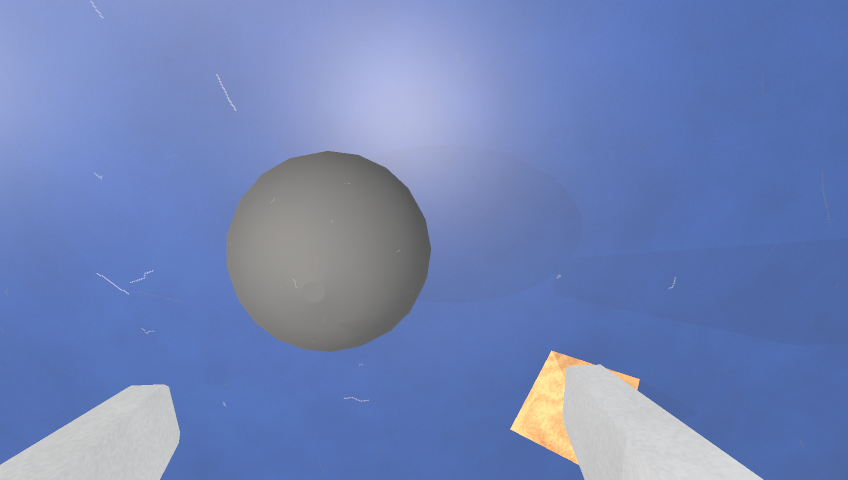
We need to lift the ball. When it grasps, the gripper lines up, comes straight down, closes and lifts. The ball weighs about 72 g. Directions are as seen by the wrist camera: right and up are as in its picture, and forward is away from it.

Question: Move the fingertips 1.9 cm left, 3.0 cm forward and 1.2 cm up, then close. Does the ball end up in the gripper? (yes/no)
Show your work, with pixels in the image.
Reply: Open fingertips: (165, 326) and (462, 314)
Their height above the table: 5.3 cm
Way in: clear.
The fingers overlap it by 0.7 cm from their tips.
They meet a corner or a slope.
That's too steep for friction to hold.
Answer: no

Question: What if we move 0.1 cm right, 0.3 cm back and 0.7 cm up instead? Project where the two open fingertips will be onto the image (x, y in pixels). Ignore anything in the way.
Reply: (174, 379) and (574, 361)

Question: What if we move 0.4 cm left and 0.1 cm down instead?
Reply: (155, 417) and (545, 399)

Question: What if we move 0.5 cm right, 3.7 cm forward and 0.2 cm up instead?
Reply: (263, 355) and (541, 343)

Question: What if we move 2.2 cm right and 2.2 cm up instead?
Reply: (283, 304) and (671, 288)
